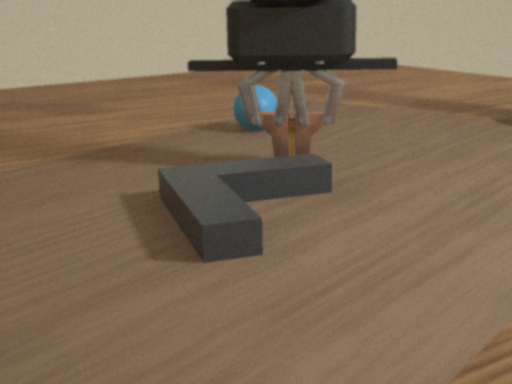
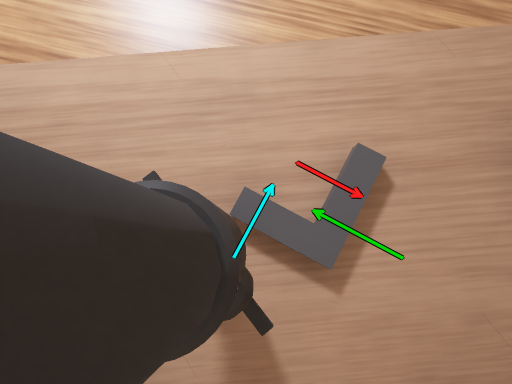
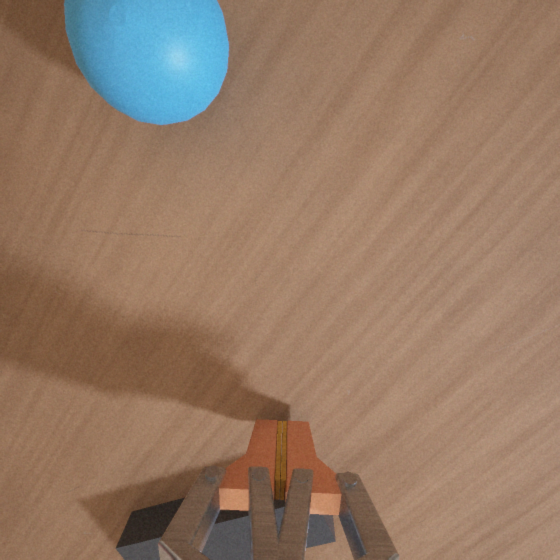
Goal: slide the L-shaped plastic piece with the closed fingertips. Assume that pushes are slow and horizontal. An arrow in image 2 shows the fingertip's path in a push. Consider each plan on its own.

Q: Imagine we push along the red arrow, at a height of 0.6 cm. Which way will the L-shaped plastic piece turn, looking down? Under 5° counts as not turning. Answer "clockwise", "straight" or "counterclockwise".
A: clockwise

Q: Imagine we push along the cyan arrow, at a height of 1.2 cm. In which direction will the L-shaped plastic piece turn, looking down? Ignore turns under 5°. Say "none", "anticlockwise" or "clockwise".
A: clockwise

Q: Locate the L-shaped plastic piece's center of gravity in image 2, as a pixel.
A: (315, 211)
